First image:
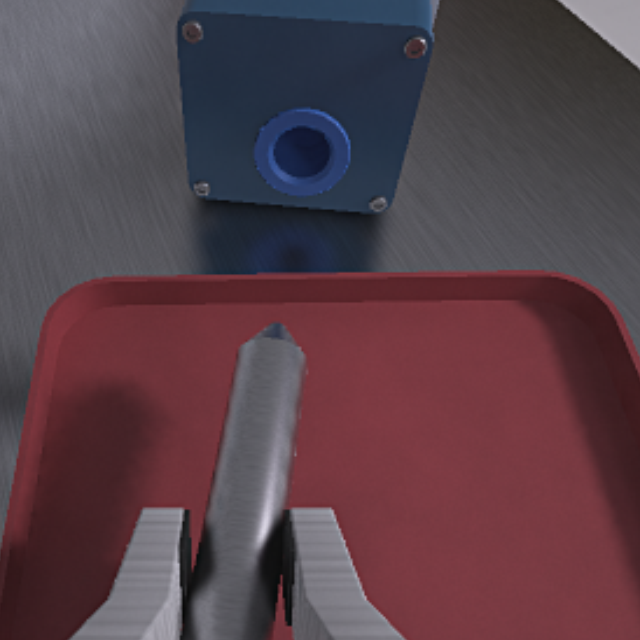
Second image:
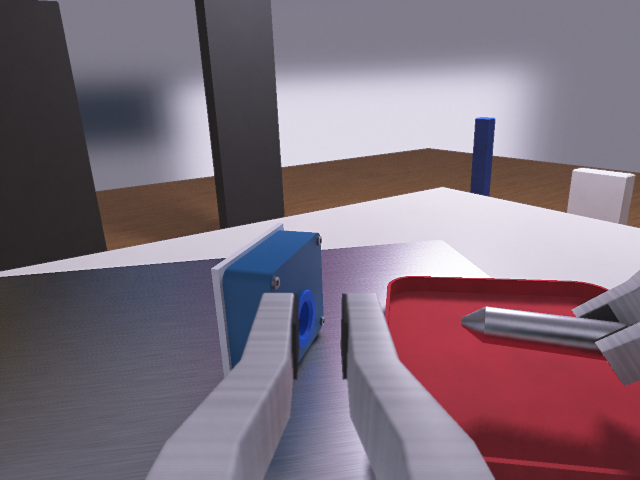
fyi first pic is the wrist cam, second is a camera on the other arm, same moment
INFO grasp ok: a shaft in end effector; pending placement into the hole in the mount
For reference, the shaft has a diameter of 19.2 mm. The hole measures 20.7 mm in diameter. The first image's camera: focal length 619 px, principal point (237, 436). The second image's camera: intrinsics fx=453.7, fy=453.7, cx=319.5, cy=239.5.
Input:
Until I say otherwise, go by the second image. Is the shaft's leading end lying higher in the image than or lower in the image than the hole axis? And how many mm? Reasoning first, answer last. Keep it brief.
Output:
Tip at (461, 321), hole at (306, 319)
Gap along the axis ≈ 89.9 mm
Pushed straight in, it lands at (305, 303)
Its miss has a component of 15.6 px toward the top of the picture
Scale that way ≈ 1.68 px/mm
Offset = 15.6 / 1.68 = 9.3 mm
Answer: 9.3 mm higher
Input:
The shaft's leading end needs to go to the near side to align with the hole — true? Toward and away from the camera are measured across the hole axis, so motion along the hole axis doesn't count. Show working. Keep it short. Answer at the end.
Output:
The second image: tip at (461, 321), hole at (306, 319)
The first image: tip at (277, 327), hole at (301, 156)
Let g be the gap along the axis, d the offset away from the second image's camera, and s the offset downward in the second image
s ≈ -9.3 mm
In the second image it looks 83.2 mm out along the axis: 0.95 g + 0.33 d + 0.01 s = 83.2
In the first image it looks -0.5 mm across the axis (right is positive): 0.89 d - 0.46 s = -0.5
Solving: g = 89.5 mm, d = -5.4 mm
Answer: No
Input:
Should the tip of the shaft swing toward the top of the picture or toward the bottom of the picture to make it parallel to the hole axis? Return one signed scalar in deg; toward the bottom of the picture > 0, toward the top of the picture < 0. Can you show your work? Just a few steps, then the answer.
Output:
Tip at (461, 321)
50 mm back along its center line: (565, 335)
If it were straight, that would be at (565, 333)
The difference has a component of 1.7 px toward the bottom of the picture
At about 2.02 px/mm, that's 1.7 / 2.02 = 0.8 mm
Its back end leans asin(0.8 / 50) = 1° that way, so its tip points toward the top of the picture
Answer: 1
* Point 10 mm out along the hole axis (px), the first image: (298, 174)
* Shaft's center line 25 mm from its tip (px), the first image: (264, 402)
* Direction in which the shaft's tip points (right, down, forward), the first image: [0.16, -0.86, 0.49]
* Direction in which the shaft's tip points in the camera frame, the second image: [-0.94, -0.08, 0.33]
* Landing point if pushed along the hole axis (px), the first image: (303, 129)
